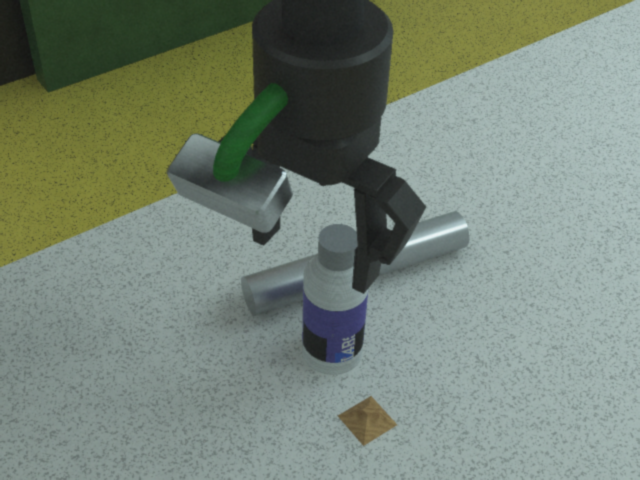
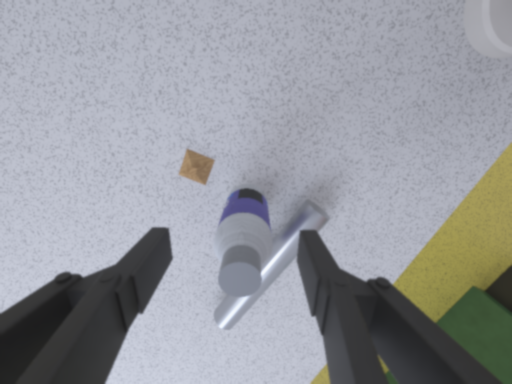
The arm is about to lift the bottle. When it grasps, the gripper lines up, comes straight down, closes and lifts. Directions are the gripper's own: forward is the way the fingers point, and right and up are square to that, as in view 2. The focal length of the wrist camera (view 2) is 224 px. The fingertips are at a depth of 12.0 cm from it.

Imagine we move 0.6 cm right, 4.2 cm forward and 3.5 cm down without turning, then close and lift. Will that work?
Yes

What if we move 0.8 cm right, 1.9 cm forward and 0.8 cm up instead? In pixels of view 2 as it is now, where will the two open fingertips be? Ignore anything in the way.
(194, 215) and (307, 217)

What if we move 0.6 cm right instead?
(183, 243) and (309, 245)

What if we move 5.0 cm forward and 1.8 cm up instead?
(193, 182) and (287, 184)

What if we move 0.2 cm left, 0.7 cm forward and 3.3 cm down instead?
(178, 283) and (288, 285)

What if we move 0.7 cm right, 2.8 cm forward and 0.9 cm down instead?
(197, 231) and (299, 233)

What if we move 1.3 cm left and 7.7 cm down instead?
(164, 343) and (267, 345)

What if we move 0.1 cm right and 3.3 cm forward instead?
(190, 215) and (291, 217)

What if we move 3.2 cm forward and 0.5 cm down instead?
(188, 223) and (289, 225)
